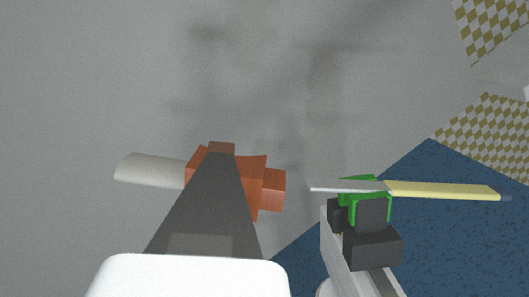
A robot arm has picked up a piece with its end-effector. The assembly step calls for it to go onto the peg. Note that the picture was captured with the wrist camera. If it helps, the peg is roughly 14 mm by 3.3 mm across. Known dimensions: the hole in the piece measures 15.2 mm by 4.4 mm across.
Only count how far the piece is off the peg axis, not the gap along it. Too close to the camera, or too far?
Too close.

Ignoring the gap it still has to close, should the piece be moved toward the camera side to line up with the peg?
No

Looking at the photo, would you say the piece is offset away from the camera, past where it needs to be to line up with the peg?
No

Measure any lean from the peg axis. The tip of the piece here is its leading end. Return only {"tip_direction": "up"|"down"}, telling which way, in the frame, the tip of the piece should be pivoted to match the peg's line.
{"tip_direction": "up"}

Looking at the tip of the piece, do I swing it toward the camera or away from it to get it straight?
Away

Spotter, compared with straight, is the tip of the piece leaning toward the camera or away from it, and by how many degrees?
Toward the camera, 8°

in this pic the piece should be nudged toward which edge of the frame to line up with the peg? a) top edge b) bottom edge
a

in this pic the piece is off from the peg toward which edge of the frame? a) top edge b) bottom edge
b

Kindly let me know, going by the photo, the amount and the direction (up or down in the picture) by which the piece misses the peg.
Down, 4 mm
